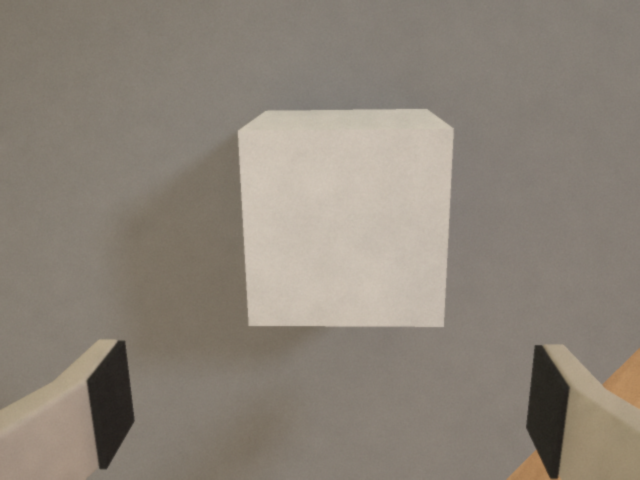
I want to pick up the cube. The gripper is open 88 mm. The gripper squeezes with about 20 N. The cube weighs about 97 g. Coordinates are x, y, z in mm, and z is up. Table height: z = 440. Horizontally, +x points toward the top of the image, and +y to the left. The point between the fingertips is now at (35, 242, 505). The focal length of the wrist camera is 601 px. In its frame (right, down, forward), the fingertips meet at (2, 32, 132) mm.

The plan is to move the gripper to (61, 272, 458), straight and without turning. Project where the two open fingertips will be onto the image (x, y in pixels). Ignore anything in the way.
(75, 213) and (382, 214)

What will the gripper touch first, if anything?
The cube
